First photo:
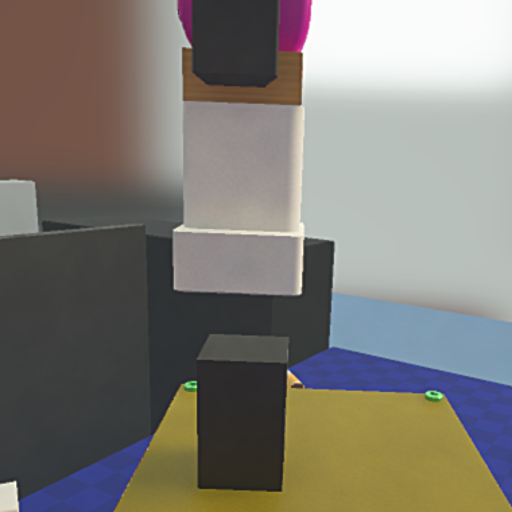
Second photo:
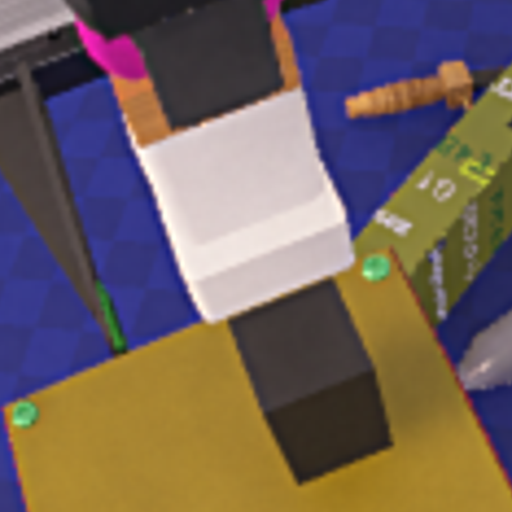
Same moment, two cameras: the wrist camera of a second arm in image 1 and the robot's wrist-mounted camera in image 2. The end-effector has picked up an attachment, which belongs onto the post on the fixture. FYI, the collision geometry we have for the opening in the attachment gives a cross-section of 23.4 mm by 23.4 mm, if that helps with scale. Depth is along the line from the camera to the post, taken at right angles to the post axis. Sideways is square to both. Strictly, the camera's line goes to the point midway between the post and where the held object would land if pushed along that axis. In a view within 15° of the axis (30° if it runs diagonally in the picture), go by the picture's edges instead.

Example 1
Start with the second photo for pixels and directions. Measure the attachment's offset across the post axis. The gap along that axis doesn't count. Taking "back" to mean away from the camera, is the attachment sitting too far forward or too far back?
too far back
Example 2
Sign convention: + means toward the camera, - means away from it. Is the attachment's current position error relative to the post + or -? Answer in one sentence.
The error is -.
